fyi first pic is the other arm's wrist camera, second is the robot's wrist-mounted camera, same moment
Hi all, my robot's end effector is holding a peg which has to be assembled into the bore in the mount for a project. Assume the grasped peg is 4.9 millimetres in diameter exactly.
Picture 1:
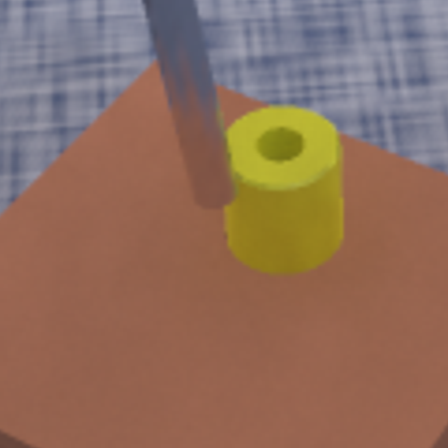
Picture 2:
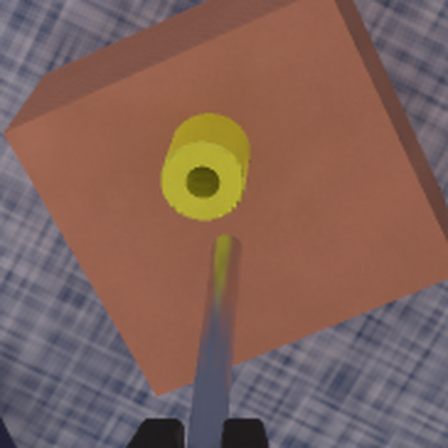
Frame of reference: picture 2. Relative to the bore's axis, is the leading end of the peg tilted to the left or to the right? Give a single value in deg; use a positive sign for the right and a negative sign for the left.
-2
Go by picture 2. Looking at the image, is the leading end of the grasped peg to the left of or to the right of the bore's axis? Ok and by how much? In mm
5.7 mm right
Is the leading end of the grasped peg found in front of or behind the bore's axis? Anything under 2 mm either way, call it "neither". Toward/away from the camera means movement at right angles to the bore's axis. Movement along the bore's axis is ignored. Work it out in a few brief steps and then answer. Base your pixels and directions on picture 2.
Picture 2: leading end at (227, 248), bore at (202, 182)
Picture 1: leading end at (215, 191), bore at (280, 144)
Let g be the gap along the axis, d the offset away from picture 2's camera, and s the offset to the right in picture 2
s ≈ 5.7 mm
In picture 2 it looks 9.1 mm out along the axis: 0.39 g + 0.92 d - 0.03 s = 9.1
In picture 1 it looks -4.5 mm out along the axis: 0.72 g - 0.22 d - 0.65 s = -4.5
Solving: g = 1.7 mm, d = 9.3 mm
=> behind
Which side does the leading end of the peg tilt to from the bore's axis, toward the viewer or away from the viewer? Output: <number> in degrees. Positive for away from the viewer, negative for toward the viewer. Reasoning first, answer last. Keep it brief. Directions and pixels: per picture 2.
If it were straight, the peg would be seen about 26° from end-on
It's seen about 32° from end-on
Its tail end leans 32 - 26 = 6° away from the viewer, so its leading end points toward the viewer
=> -6
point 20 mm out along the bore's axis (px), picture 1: (271, 2)
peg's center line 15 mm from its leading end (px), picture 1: (191, 94)
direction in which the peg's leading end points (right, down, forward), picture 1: [0.06, 0.69, 0.72]
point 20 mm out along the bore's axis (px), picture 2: (189, 236)
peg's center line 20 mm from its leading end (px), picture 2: (219, 323)
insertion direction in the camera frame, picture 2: [0.00, -0.35, 0.94]
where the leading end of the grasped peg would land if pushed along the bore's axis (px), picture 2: (227, 243)
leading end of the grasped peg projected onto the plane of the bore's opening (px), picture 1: (216, 203)
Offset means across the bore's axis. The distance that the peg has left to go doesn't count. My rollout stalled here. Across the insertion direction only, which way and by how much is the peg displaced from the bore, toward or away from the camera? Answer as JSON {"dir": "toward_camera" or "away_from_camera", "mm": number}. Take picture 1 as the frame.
{"dir": "toward_camera", "mm": 8.2}
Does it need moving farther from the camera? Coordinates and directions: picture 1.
Yes.
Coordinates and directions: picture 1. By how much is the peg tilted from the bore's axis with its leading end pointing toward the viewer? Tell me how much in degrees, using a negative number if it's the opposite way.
-4
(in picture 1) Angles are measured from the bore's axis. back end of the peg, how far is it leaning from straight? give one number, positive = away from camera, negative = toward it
-4°
